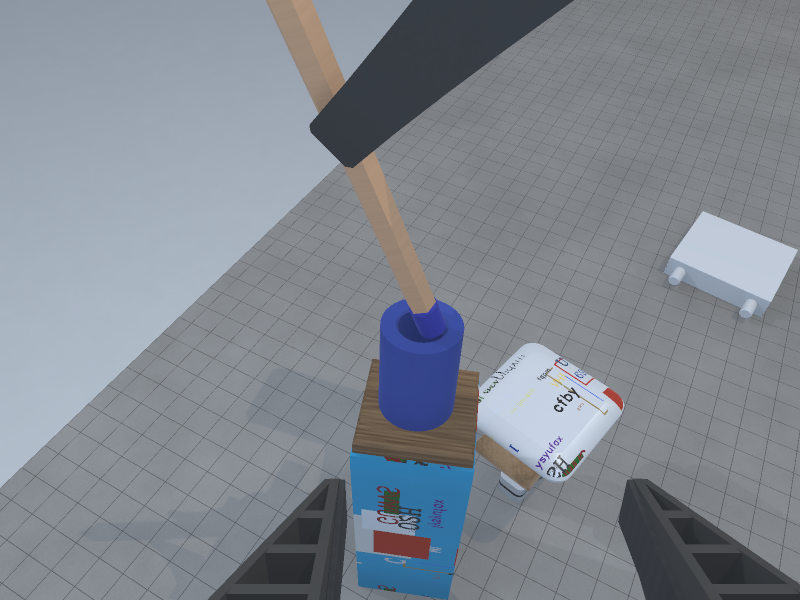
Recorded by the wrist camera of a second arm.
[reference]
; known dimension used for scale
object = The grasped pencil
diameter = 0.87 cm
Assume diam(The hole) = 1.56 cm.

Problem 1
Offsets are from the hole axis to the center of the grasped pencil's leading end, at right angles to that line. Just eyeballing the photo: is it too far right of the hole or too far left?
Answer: It's too far right.
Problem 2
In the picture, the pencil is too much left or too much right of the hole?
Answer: Too much right
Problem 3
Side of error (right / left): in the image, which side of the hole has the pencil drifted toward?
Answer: Right
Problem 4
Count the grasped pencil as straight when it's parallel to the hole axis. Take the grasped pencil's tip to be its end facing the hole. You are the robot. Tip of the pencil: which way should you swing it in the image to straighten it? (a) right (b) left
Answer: b
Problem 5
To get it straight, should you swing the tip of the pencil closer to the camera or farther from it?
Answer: closer
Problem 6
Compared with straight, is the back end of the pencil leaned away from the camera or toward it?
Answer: Toward the camera
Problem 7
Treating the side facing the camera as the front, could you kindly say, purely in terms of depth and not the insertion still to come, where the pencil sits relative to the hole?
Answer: In front of it
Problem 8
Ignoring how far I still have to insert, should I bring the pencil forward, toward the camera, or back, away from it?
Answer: I should bring it back.
